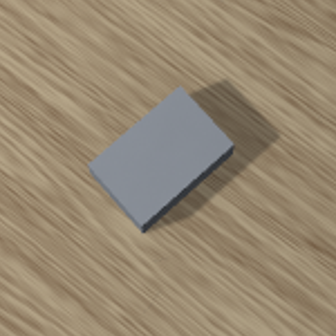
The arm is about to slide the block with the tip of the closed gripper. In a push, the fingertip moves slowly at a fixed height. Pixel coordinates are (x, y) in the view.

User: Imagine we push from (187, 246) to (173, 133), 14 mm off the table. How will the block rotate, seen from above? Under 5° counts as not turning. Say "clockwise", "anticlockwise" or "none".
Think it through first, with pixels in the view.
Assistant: In the view, it goes mostly up.
The center of mass is at (161, 159).
The push's line passes right of the center of mass.
Pushing up, right of the center of mass, turns it counterclockwise.
Answer: anticlockwise
